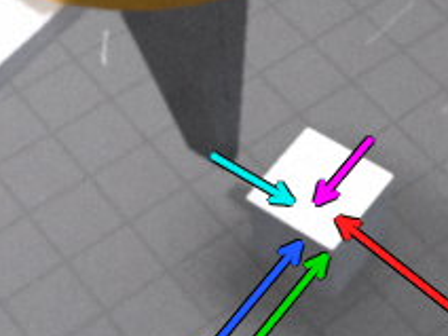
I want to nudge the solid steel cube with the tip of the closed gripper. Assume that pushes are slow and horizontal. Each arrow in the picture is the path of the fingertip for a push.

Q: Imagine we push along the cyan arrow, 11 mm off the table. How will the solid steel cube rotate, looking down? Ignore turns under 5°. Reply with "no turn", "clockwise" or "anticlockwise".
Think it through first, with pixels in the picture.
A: The push goes from (213, 156) to (290, 201).
In the picture, it goes mostly right.
The center of mass is at (321, 214).
The push's line passes through the center of mass.
Pushing right, through the center of mass, slides it with almost no turn.
Answer: no turn
